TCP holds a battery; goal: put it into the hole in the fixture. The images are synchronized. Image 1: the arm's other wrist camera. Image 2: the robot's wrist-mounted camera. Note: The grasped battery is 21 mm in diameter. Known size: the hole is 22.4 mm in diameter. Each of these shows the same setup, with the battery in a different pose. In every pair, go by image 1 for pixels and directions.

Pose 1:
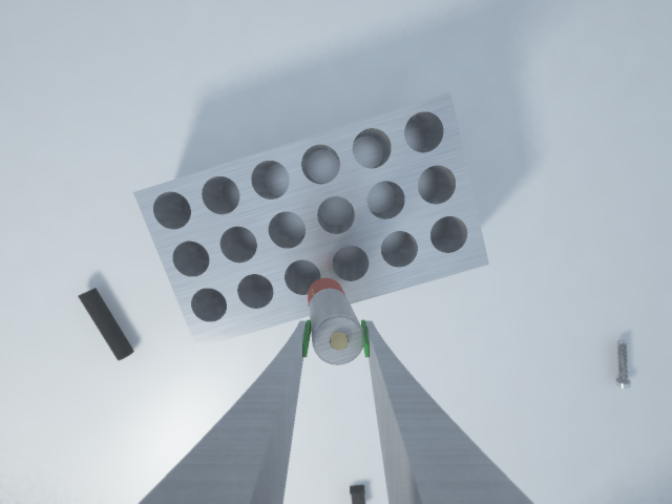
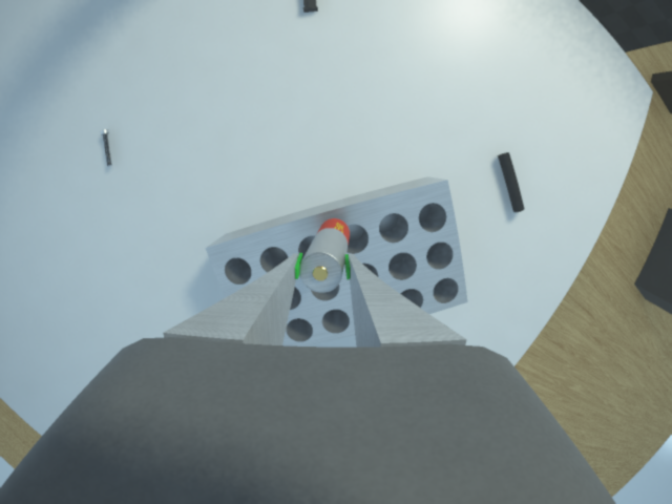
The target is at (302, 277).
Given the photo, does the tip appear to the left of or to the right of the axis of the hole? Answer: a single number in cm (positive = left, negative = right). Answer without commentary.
-1.55

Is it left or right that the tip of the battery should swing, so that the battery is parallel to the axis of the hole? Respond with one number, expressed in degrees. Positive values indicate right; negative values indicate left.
5

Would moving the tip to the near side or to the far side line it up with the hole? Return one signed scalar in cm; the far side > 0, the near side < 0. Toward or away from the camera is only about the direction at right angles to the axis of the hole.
-0.40

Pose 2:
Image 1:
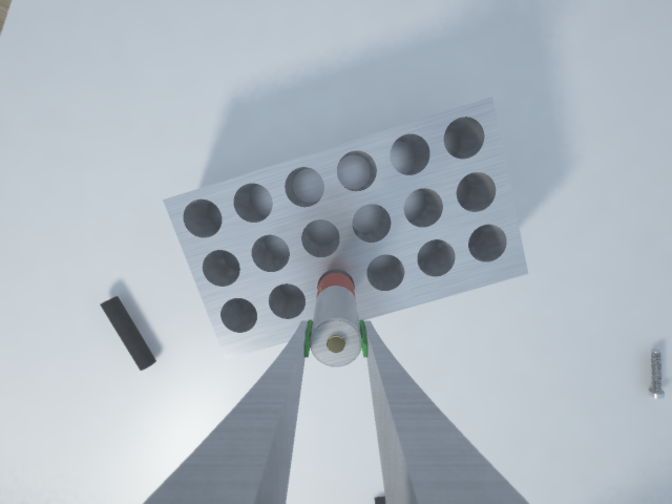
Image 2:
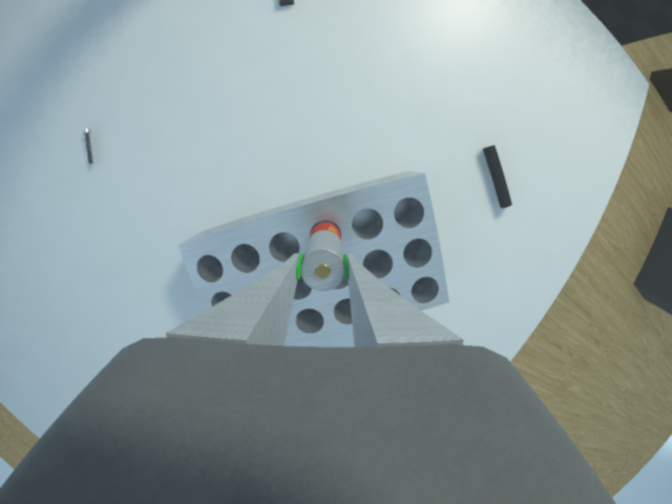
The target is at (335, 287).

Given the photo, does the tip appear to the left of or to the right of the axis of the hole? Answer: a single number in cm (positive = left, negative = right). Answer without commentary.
0.00

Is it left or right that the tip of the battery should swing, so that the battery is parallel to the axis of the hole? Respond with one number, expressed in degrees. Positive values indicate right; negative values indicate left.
0

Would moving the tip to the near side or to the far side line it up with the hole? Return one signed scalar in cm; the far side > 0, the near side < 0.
0.00
